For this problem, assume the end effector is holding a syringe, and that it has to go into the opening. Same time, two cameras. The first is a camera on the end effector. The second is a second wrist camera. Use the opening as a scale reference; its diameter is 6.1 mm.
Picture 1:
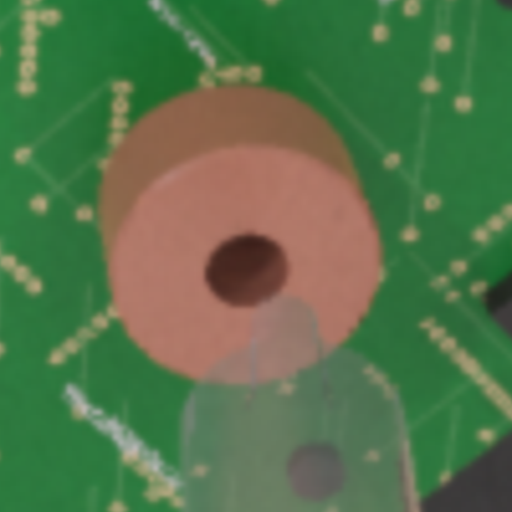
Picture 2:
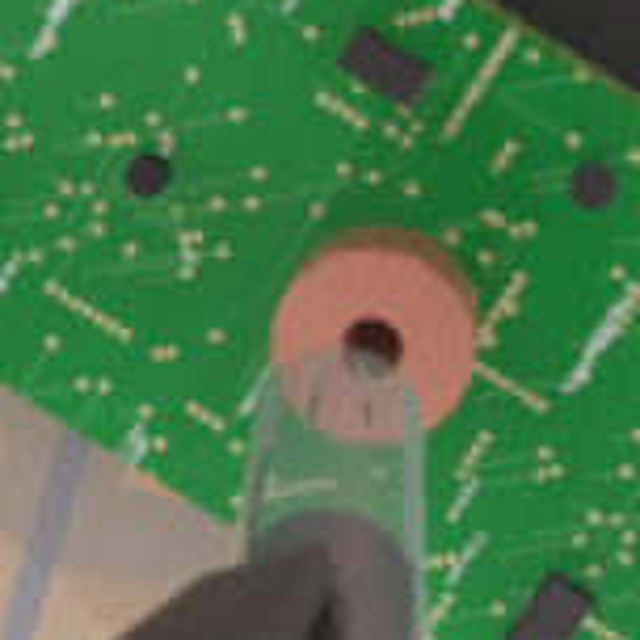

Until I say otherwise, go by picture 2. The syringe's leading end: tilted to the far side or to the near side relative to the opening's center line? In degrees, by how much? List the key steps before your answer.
If it were straight, the syringe would be seen about 18° from end-on
It's seen about 22° from end-on
Its tail end leans 22 - 18 = 4° to the far side, so its leading end points to the near side
=> near side, 4°

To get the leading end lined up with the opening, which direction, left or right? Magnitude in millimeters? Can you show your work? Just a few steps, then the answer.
Leading end at x=343, y=369, opening at x=371, y=348
Gap along the axis ≈ 9.6 mm
Pushed straight in, it lands at x=354, y=340
Its miss has a component of 19.2 px left
Scale that way ≈ 10.37 px/mm
Offset = 19.2 / 10.37 = 1.9 mm
=> right, 1.9 mm

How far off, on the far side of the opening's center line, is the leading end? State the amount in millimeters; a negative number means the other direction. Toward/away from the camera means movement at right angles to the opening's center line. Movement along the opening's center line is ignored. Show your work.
Picture 2: leading end at x=343, y=369, opening at x=371, y=348
Picture 1: leading end at x=284, y=320, opening at x=247, y=270
Let g be the gap along the axis, d the offset away from picture 2's camera, and s the offset to the right in picture 2
s ≈ -1.9 mm
In picture 2 it looks 2.7 mm out along the axis: 0.29 g + 0.96 d + 0.02 s = 2.7
In picture 1 it looks 4.0 mm out along the axis: 0.51 g - 0.67 d + 0.54 s = 4.0
Solving: g = 9.7 mm, d = -0.1 mm
=> -0.1
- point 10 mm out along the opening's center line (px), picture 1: x=267, y=342
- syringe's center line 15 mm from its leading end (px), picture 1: x=294, y=453
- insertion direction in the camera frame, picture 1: [-0.10, -0.41, 0.91]
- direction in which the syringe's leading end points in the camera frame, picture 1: [0.01, -0.45, 0.89]
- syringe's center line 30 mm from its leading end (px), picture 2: x=331, y=516
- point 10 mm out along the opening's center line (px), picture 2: x=361, y=378
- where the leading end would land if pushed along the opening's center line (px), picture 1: x=263, y=252
